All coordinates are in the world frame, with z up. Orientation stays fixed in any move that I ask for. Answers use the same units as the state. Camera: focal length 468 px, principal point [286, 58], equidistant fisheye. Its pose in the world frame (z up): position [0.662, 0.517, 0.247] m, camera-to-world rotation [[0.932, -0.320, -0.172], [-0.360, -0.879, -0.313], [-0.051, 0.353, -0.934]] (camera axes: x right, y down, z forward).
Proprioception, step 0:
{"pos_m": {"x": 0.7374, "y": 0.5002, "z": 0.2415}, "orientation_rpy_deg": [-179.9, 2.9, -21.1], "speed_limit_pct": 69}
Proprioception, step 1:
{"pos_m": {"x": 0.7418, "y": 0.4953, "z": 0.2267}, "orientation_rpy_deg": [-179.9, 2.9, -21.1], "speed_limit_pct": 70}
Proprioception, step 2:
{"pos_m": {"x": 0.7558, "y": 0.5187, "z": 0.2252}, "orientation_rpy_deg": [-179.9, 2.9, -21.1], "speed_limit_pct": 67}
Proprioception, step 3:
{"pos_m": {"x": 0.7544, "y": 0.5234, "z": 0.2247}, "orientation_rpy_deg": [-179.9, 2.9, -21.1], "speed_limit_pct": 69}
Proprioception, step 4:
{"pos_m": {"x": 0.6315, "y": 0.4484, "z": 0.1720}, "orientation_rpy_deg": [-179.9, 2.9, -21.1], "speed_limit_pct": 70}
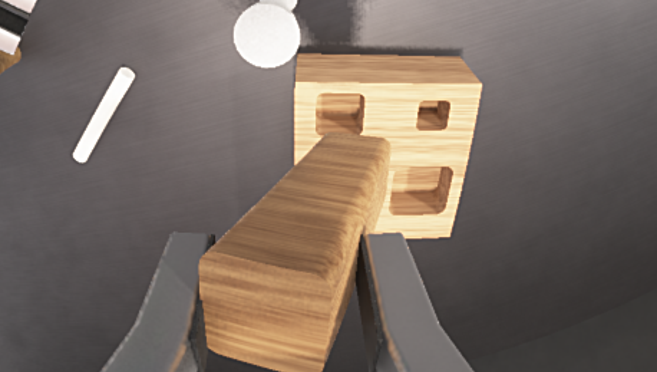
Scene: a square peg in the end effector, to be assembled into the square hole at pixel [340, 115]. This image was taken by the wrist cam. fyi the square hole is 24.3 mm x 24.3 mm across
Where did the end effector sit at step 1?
{"x": 0.7418, "y": 0.4953, "z": 0.2267}

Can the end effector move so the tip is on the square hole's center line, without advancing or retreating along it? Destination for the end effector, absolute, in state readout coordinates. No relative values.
{"x": 0.6248, "y": 0.4323, "z": 0.1720}
